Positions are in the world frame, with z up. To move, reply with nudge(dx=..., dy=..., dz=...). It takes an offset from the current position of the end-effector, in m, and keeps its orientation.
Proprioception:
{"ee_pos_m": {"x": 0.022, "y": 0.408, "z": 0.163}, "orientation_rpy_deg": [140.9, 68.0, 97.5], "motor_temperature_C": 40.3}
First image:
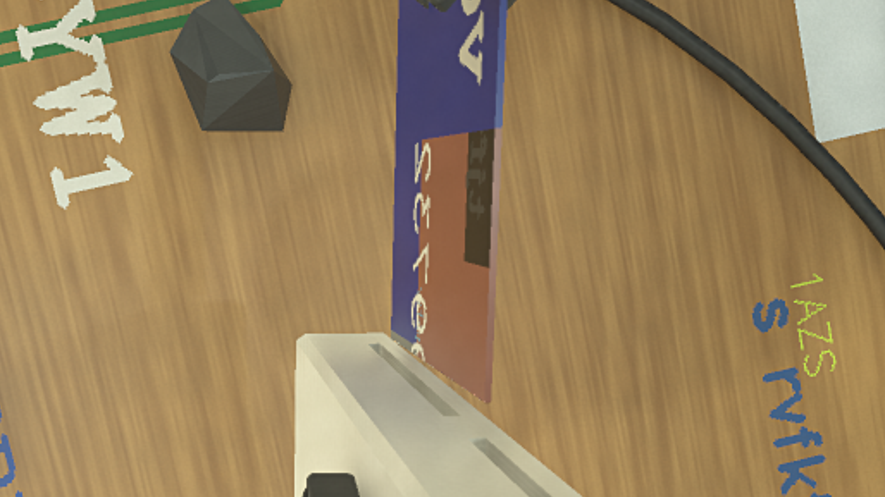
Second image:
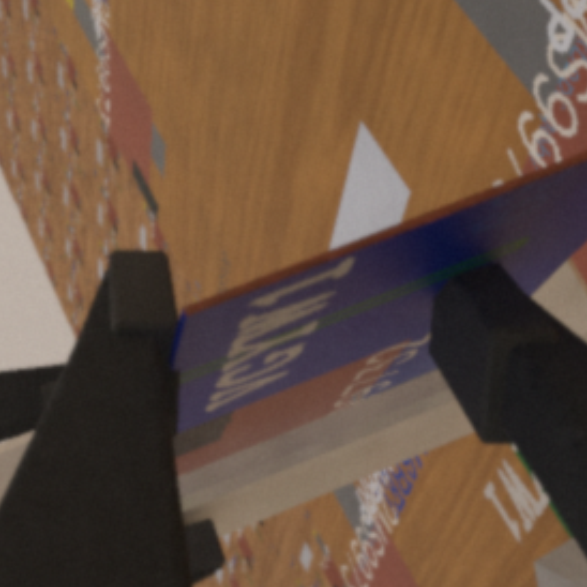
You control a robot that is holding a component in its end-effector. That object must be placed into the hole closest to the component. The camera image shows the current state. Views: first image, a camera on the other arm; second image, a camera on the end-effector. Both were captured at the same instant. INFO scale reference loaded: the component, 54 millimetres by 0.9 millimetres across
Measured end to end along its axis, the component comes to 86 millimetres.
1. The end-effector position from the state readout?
{"x": 0.022, "y": 0.408, "z": 0.163}
